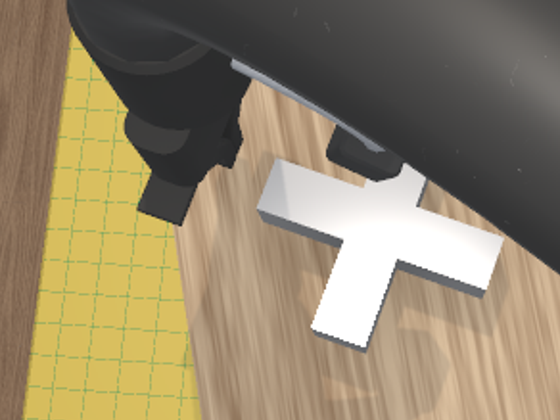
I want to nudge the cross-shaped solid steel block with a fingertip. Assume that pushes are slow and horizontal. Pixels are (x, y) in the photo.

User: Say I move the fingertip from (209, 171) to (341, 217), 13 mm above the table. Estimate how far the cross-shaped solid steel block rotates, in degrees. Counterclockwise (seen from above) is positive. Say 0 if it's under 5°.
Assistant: 0
